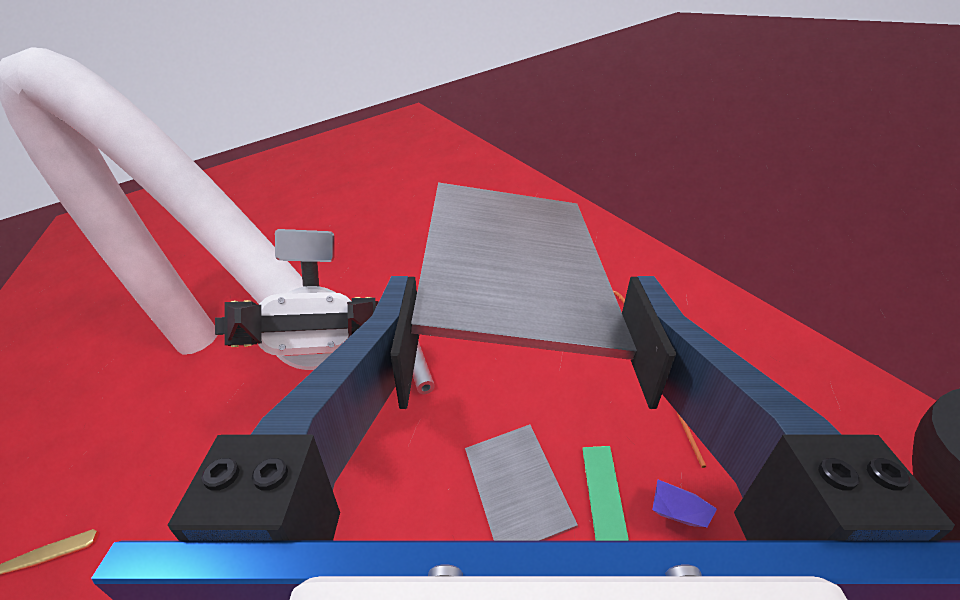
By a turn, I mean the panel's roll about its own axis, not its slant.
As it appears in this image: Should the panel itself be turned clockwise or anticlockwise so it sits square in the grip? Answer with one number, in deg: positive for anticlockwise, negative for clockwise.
9.1
